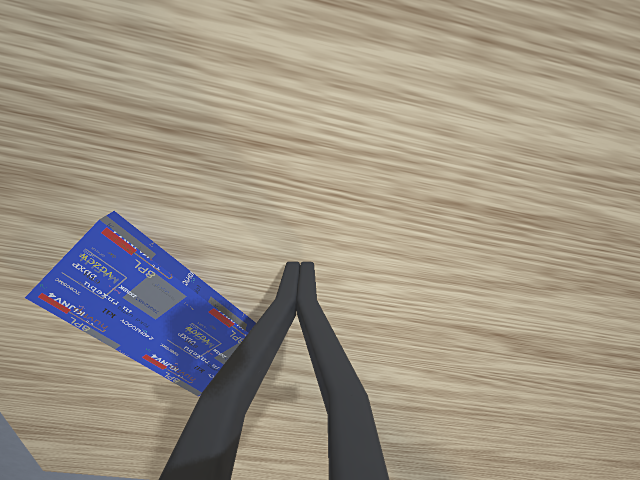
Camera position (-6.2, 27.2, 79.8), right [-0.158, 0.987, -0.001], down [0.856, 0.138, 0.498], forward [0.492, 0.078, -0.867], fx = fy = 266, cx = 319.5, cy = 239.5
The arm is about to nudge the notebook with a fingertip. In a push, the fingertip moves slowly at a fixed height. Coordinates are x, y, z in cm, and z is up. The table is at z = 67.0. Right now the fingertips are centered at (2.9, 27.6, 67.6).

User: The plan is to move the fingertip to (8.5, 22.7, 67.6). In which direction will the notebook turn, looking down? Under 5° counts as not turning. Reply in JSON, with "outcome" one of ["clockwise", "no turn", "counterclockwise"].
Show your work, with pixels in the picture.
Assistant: The push goes from (300, 271) to (216, 329).
In the picture, it goes mostly left.
The center of mass is at (164, 321).
The push's line passes below the center of mass.
Pushing left, below the center of mass, turns it clockwise.
Answer: {"outcome": "clockwise"}
